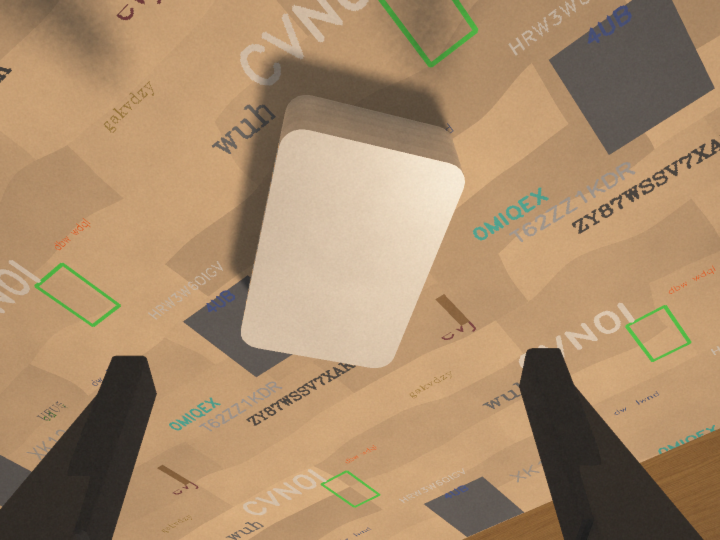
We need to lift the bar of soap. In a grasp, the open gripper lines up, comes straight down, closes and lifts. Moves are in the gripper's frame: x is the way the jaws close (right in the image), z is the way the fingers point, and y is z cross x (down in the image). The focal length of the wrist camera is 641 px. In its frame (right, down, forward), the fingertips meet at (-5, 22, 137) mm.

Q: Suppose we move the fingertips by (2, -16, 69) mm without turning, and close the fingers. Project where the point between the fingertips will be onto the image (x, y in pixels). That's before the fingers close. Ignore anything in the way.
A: (344, 154)

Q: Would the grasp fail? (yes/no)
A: no
